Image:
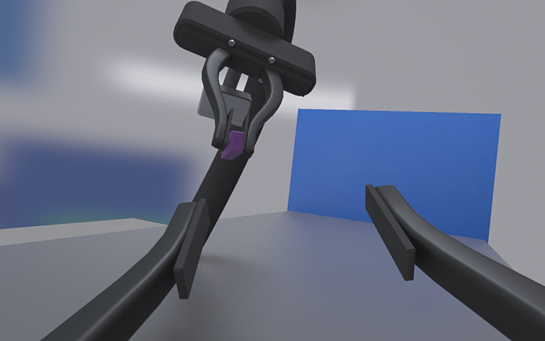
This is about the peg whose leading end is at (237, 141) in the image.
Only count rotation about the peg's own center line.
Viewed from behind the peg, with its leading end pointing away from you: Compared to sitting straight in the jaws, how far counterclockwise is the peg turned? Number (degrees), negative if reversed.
-12
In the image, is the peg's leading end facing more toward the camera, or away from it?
toward
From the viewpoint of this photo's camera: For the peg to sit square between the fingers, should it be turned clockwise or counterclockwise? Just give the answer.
clockwise
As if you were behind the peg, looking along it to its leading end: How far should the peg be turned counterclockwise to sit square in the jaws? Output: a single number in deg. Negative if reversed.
12
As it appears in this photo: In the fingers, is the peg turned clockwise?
no
